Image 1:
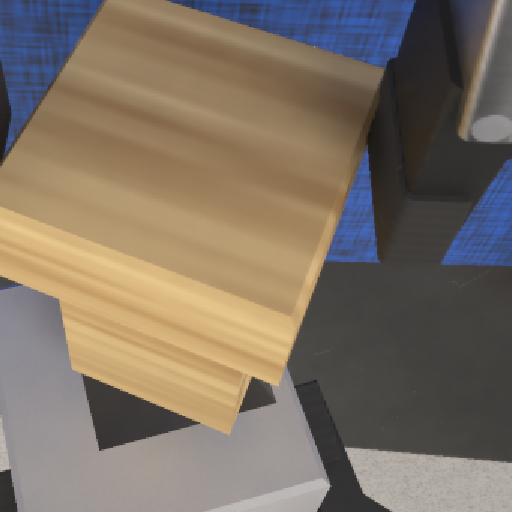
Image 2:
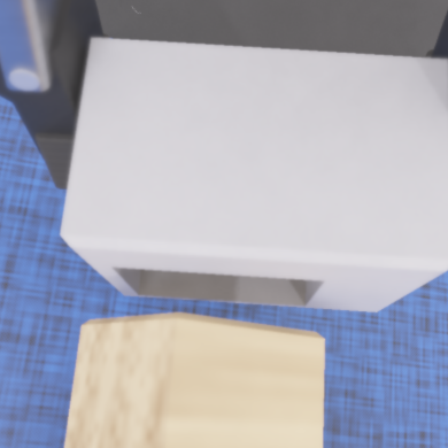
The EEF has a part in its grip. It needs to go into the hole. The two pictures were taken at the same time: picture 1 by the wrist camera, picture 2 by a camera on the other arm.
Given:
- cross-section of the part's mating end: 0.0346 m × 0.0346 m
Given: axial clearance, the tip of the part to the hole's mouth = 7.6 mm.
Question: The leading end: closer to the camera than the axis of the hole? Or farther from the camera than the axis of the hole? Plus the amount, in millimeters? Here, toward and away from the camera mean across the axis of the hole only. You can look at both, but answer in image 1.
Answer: 0.4 mm closer

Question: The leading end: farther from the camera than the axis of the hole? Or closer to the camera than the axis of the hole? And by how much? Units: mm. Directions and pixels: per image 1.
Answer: 0.4 mm closer

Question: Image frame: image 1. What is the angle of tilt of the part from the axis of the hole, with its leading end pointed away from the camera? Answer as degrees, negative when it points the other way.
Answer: 0

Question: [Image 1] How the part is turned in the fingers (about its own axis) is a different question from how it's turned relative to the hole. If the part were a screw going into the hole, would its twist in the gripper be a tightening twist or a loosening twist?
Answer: It would be a tightening twist of 20 degrees.

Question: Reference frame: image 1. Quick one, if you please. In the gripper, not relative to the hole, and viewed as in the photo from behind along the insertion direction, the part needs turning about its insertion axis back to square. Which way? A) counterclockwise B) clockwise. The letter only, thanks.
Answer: A

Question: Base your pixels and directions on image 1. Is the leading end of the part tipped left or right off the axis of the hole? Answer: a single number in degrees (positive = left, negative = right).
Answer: 0
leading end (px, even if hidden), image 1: (181, 331)
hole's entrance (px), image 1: (164, 343)
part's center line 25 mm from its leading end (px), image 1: (184, 276)
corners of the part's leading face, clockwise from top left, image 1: (142, 244), (277, 295), (225, 429), (80, 368)
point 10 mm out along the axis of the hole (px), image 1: (165, 323)
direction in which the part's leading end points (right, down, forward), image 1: [-0.01, 0.58, 0.81]
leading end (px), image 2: (201, 325)
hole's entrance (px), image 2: (220, 288)
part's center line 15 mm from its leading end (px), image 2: (194, 406)
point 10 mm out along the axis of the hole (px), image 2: (216, 339)
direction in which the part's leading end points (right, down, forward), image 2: [0.06, -0.93, 0.36]
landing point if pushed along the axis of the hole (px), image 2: (204, 286)
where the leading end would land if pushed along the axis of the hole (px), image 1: (180, 345)
